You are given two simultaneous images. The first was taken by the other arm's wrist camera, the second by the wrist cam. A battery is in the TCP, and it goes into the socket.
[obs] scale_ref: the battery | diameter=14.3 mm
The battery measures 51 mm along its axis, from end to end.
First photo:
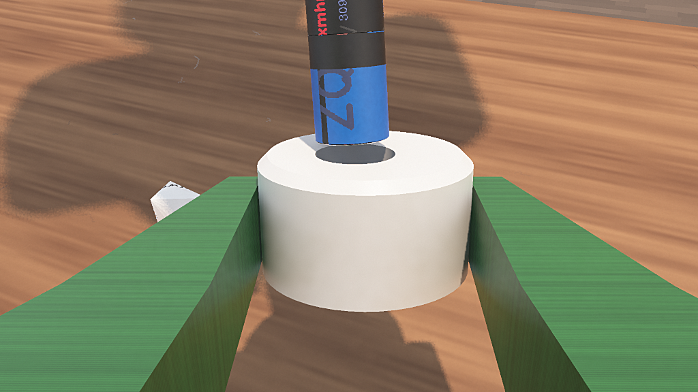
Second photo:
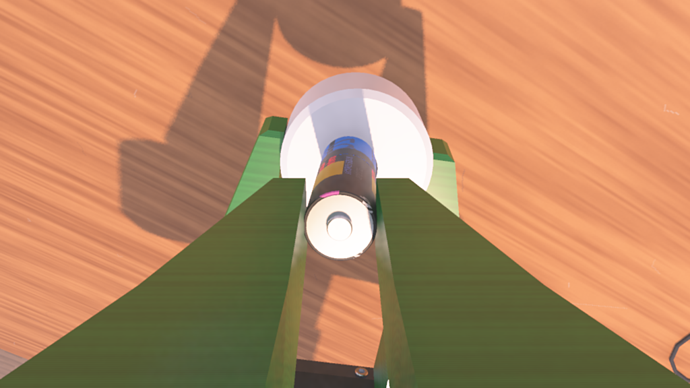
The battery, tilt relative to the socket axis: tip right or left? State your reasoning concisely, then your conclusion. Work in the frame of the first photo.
Tip at (352, 139)
20 mm back along its center line: (346, 33)
If it were straight, that would be at (352, 33)
The difference has a component of 6.0 px left
At about 5.4 px/mm, that's 6.0 / 5.4 = 1.1 mm
Its back end leans asin(1.1 / 20) = 3° that way, so its tip points right
=> Right

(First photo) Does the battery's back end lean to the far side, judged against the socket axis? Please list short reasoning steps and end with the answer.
If it were straight, the battery would be seen about 76° from end-on
It's seen about 80° from end-on
Its back end leans 80 - 76 = 4° to the far side, so its tip points to the near side
=> Yes

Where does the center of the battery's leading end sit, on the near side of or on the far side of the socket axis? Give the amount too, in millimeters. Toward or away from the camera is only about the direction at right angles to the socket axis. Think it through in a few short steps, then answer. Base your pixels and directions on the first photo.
The first photo: tip at (352, 139), socket at (355, 153)
The second photo: tip at (348, 162), socket at (349, 169)
Let g be the gap along the axis, d the offset away from the first photo's camera, and s the offset to the right in the first photo
s ≈ -0.5 mm
In the first photo it looks 2.7 mm out along the axis: 0.97 g + 0.26 d = 2.7
In the second photo it looks -1.8 mm out along the axis: 0.33 g - 0.93 d + 0.15 s = -1.8
Solving: g = 2.1 mm, d = 2.6 mm
=> 2.6 mm to the far side
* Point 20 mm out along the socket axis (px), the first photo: (354, 46)
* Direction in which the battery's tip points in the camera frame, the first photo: [0.06, 0.97, 0.25]
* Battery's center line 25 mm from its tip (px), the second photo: (345, 189)
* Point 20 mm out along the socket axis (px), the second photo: (350, 197)
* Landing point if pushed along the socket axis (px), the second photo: (348, 159)
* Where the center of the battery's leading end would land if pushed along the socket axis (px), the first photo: (352, 149)

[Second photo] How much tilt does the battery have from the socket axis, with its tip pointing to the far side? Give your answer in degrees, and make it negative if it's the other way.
5

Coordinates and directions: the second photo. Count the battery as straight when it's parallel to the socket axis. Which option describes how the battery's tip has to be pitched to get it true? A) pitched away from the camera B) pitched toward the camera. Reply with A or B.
B
